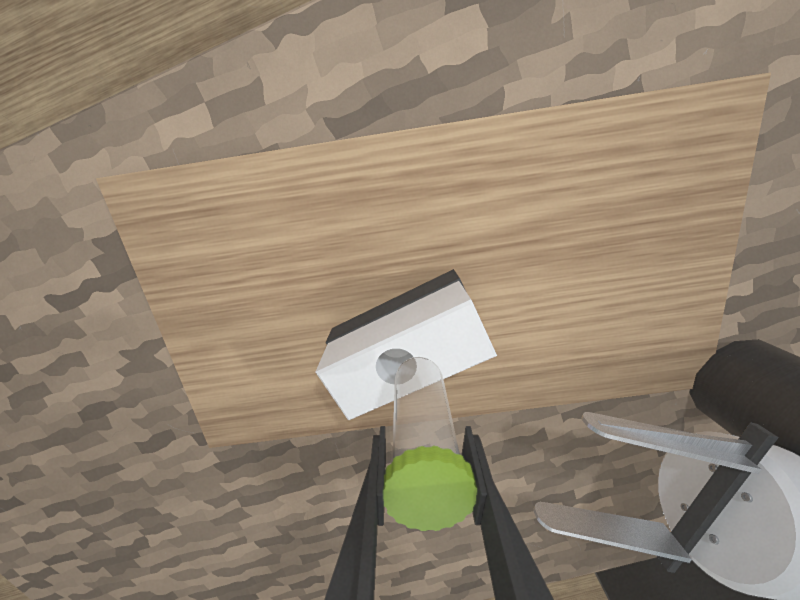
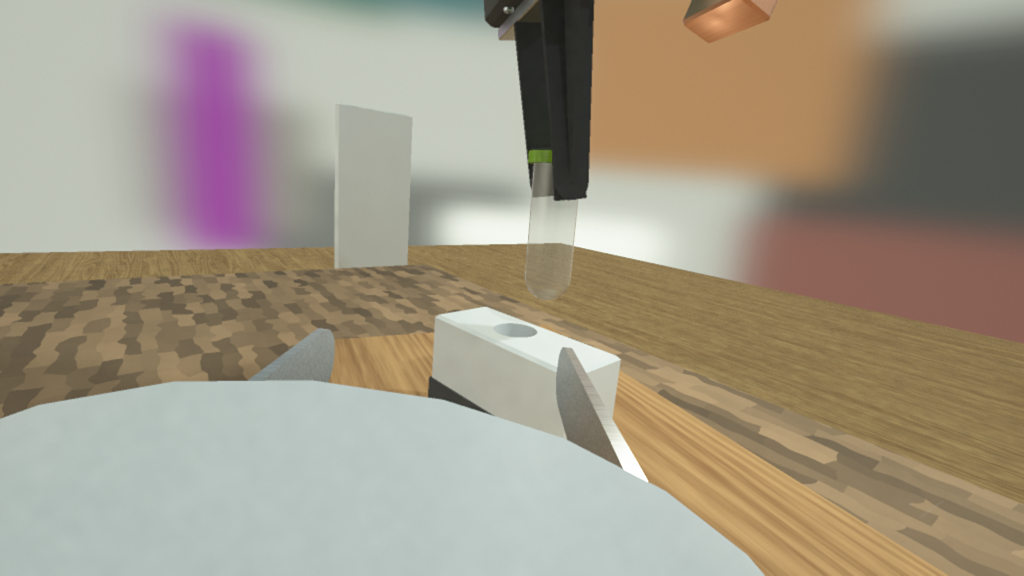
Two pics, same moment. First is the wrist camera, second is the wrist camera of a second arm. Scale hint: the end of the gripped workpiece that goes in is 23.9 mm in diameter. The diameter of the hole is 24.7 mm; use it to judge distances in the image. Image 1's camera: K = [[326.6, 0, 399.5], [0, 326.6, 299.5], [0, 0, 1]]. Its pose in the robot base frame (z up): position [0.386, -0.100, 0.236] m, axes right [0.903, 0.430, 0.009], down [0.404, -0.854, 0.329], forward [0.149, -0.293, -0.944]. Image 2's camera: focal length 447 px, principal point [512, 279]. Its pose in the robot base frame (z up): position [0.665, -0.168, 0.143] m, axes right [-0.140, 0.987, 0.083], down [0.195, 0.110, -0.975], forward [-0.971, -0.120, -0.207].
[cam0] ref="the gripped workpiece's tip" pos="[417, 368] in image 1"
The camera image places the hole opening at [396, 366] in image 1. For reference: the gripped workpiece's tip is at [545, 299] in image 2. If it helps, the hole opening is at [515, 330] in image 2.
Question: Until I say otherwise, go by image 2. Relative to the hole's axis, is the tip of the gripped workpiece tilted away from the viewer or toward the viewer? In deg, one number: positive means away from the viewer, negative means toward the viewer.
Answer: 0
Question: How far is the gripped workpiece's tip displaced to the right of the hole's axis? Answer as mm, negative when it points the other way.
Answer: 15
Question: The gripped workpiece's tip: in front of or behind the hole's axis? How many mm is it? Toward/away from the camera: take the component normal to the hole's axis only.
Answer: 7 mm in front
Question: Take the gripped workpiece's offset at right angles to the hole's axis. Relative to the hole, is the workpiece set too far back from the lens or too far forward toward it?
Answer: Too far forward toward the lens, 7 mm.
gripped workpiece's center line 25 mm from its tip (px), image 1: [420, 398]
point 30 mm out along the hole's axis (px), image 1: [396, 397]
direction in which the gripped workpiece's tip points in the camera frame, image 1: [0.00, -0.34, 0.94]
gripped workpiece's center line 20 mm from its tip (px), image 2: [548, 261]
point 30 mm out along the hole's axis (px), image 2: [520, 277]
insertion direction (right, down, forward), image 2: [-0.08, 0.97, 0.21]
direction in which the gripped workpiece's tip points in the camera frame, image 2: [-0.07, 0.98, 0.20]
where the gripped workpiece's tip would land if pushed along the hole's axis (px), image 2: [541, 336]
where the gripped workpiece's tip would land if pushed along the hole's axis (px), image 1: [415, 349]
